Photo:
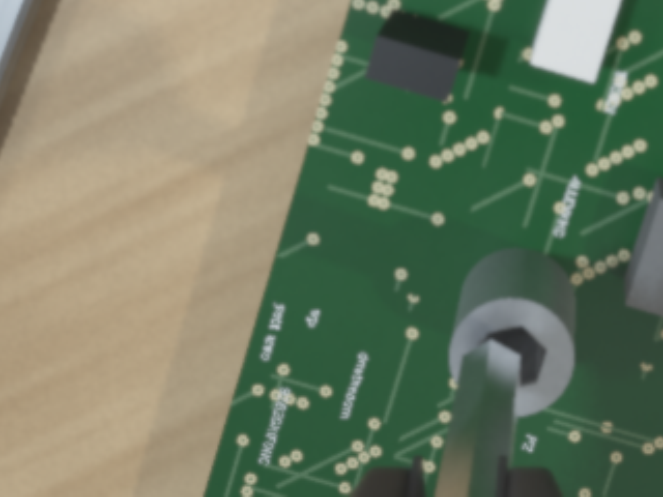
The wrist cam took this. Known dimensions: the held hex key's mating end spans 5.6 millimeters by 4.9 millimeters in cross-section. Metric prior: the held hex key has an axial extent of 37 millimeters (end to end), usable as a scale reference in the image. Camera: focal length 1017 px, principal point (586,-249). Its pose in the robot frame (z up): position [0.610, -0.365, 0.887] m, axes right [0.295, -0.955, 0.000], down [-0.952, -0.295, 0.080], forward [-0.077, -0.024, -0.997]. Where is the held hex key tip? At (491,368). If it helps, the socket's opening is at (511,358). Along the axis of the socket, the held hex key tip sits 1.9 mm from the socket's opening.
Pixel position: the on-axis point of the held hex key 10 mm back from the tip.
(478,458)
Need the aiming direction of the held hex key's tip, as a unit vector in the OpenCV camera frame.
[0.01, -0.07, 1.00]
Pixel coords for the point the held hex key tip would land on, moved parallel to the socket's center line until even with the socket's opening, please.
(493,353)
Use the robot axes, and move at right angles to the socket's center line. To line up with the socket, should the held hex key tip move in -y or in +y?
-y
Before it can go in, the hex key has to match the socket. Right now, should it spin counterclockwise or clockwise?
clockwise
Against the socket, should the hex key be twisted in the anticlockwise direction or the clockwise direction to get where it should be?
clockwise
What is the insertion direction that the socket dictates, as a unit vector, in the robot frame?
[0.00, 0.00, -1.00]
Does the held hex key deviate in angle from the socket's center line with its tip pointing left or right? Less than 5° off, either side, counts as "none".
none
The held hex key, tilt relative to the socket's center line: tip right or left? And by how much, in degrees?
Right, 0.4°
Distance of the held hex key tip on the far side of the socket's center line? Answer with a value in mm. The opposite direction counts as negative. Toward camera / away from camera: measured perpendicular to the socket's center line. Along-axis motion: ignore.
-0.2
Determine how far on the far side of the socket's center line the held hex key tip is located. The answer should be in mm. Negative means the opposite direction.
-0.2
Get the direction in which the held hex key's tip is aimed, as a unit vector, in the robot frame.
[-0.01, -0.01, -1.00]
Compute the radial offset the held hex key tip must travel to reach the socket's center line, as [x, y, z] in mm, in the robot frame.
[0.1, -1.6, 0.0]
